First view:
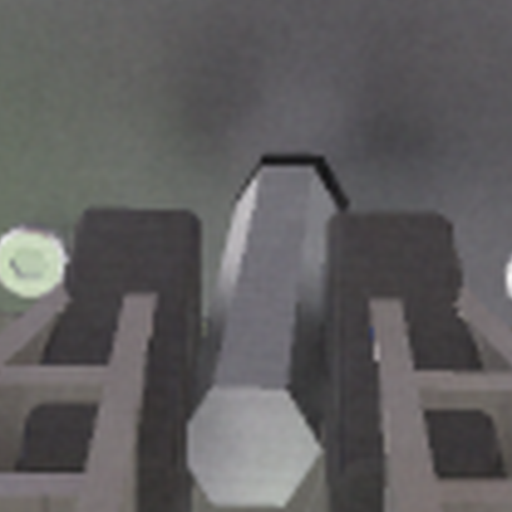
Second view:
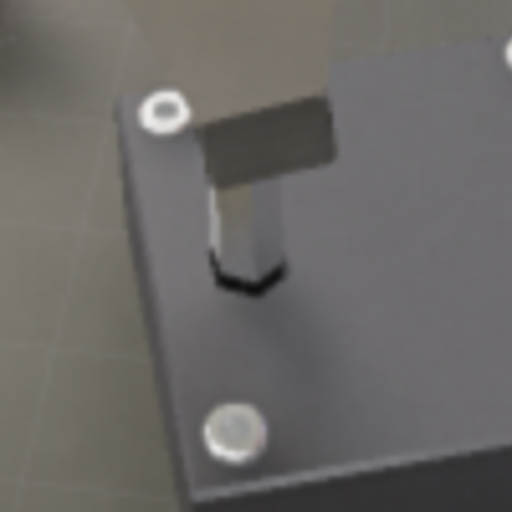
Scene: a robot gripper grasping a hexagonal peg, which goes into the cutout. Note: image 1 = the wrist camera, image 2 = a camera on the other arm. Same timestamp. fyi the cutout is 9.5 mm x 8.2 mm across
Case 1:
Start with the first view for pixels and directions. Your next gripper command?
It's lined up and straight, so slide it straight in.
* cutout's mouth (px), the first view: (292, 202)
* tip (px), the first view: (286, 207)
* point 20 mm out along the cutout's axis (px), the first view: (280, 280)
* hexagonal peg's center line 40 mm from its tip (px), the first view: (256, 394)
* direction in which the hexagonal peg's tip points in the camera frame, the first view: [0.07, -0.27, 0.96]
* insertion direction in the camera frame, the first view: [0.07, -0.27, 0.96]
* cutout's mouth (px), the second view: (249, 263)
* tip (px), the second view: (248, 250)
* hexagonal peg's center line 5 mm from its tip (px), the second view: (246, 220)
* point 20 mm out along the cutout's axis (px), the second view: (243, 137)
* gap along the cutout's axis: 1.6 mm
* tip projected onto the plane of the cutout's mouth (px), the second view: (248, 260)
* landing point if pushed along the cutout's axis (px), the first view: (287, 202)
